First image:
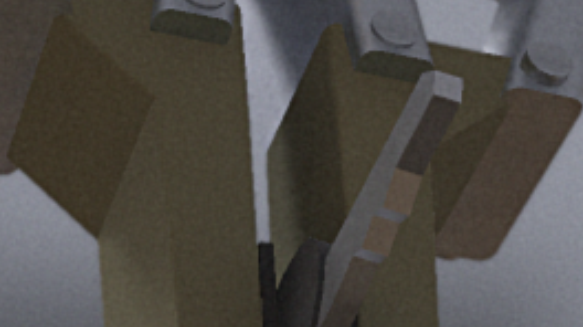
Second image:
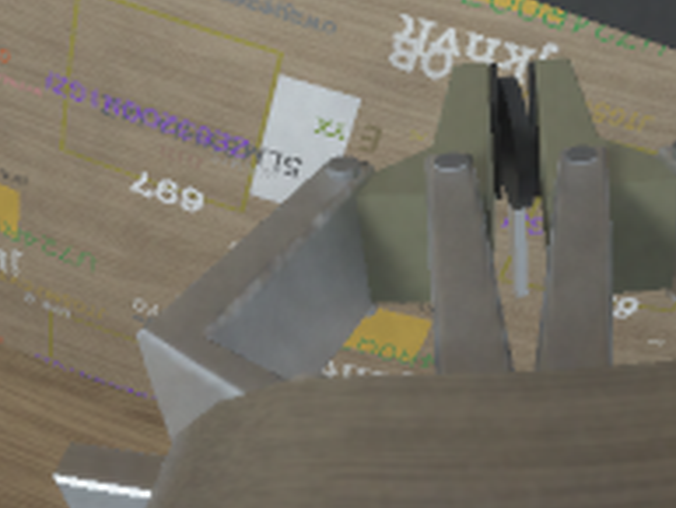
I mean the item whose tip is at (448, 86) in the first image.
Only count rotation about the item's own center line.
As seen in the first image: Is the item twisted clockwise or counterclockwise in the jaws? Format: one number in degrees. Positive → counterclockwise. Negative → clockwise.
-10
